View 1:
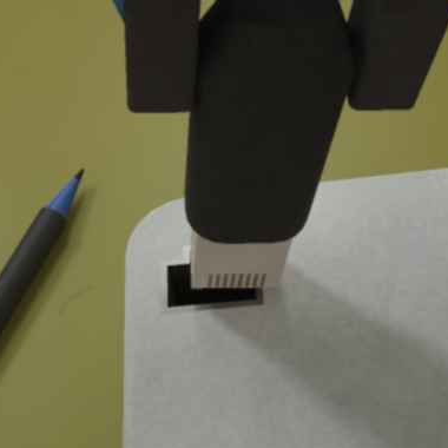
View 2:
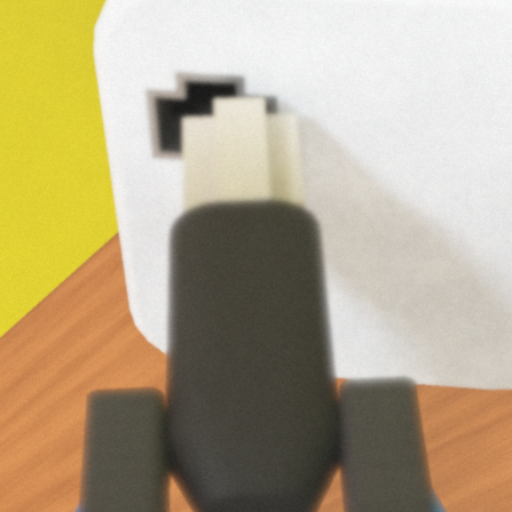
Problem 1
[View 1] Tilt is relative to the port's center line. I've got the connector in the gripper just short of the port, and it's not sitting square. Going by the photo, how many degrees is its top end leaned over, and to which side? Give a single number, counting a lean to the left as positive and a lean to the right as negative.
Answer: -9°
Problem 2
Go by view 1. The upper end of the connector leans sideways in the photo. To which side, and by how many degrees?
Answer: Right, 9°
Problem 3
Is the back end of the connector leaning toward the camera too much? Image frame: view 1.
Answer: Yes
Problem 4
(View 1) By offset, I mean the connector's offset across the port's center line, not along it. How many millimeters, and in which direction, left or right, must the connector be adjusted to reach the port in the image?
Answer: 3.4 mm, left
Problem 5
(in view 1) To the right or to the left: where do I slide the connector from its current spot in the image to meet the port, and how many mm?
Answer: To the left, 3.4 mm
